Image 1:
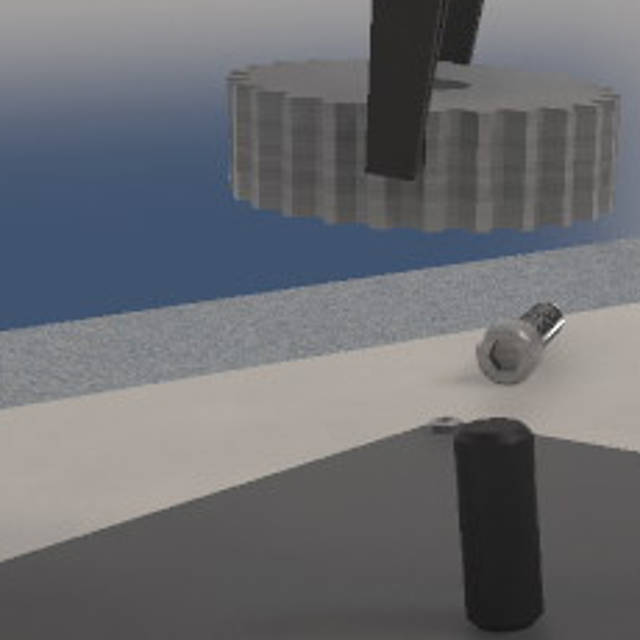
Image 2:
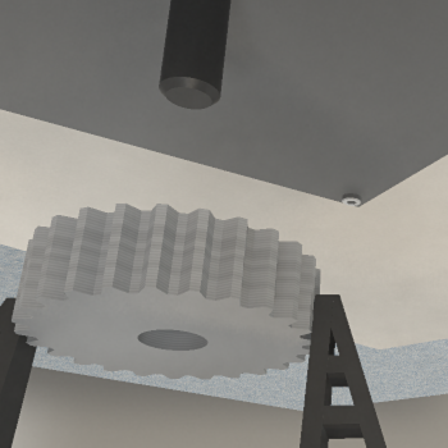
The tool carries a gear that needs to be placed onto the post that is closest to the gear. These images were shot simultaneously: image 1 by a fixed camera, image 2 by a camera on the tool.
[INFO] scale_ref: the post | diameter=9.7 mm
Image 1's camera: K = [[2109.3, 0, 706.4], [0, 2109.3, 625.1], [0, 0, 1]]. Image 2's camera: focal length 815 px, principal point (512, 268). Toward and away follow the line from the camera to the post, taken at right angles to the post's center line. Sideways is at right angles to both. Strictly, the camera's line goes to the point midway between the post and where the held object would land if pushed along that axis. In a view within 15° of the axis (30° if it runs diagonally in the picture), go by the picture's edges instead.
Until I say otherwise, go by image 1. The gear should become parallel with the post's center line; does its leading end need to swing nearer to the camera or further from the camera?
nearer
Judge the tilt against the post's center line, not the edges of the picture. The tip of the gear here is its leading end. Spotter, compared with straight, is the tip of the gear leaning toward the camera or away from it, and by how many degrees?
Away from the camera, 2°
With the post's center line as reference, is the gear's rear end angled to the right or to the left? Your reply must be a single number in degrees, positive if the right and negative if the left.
+5
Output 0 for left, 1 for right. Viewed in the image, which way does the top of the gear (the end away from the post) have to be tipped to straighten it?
0
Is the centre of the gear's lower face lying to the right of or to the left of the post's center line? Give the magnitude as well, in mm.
left, 6.1 mm
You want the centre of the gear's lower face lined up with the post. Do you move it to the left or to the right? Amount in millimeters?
right, 6.1 mm
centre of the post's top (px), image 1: (492, 425)
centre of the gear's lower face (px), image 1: (424, 195)
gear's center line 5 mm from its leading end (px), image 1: (424, 151)
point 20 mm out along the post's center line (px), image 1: (481, 259)
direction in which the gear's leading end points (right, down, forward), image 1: [-0.06, 0.93, 0.36]
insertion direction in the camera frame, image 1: [0.03, 0.94, 0.34]
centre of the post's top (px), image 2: (189, 98)
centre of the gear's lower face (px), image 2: (182, 267)
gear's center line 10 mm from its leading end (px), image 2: (175, 324)
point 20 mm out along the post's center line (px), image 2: (175, 209)
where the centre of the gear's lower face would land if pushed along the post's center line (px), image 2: (200, 116)
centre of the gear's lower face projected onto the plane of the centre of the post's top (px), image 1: (441, 427)
